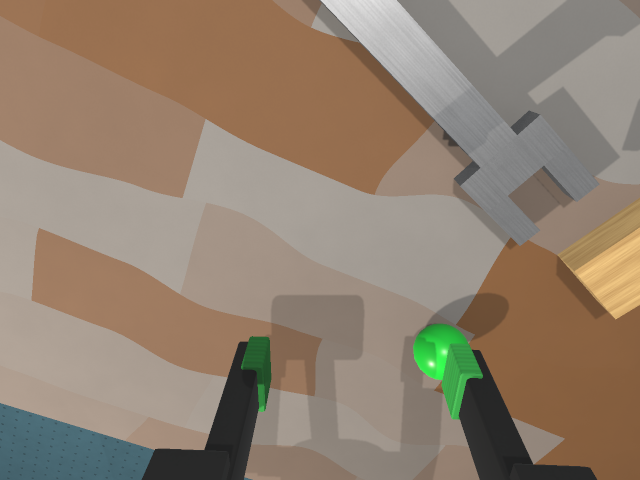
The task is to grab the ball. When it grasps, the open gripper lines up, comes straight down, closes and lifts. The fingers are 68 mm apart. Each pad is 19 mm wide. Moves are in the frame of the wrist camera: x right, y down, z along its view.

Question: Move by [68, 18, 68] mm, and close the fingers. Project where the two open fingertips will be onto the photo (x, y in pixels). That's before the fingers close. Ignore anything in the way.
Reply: [406, 355] and [529, 360]

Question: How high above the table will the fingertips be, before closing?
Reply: 33 mm

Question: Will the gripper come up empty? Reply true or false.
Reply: true

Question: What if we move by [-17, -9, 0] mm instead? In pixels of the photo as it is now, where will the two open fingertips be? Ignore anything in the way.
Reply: [228, 336] and [402, 342]

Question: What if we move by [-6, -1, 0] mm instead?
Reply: [256, 356] and [430, 362]

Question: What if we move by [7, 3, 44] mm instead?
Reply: [294, 340] and [431, 344]
